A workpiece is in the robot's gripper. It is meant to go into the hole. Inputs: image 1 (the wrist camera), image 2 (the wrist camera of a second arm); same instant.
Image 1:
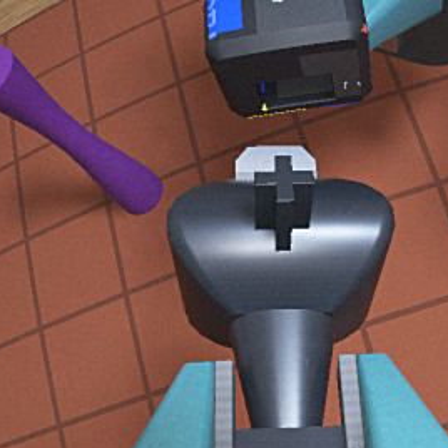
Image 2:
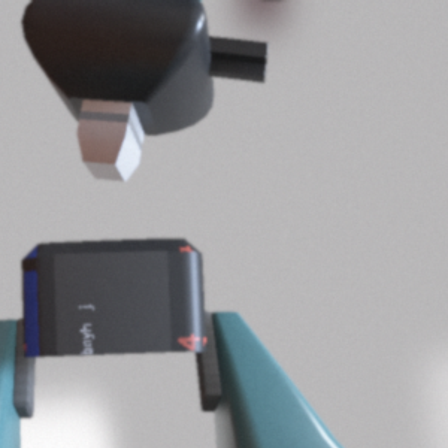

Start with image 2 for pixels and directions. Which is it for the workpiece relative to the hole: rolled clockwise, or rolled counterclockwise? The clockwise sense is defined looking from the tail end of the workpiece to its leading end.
Clockwise
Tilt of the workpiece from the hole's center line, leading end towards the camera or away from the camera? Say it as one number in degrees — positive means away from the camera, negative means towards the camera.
0
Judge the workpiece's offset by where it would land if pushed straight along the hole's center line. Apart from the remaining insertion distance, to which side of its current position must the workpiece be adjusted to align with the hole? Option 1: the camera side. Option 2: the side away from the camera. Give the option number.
1
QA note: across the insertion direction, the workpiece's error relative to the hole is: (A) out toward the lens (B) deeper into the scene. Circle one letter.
B
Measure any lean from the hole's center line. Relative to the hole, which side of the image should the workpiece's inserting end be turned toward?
Right
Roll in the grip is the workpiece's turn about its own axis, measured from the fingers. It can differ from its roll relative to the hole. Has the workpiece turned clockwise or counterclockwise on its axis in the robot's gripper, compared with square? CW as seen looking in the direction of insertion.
Clockwise
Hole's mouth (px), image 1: (295, 92)
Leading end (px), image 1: (274, 156)
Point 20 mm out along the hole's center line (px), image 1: (305, 183)
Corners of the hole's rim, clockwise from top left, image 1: (254, 85), (330, 74), (334, 99), (263, 109)
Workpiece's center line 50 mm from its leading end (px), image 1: (287, 429)
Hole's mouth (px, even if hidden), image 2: (87, 254)
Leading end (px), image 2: (104, 172)
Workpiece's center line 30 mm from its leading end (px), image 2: (133, 26)
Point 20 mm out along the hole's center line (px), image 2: (84, 137)
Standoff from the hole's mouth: 1.53 cm
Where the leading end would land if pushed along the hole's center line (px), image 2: (107, 258)
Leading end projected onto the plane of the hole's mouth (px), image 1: (268, 87)
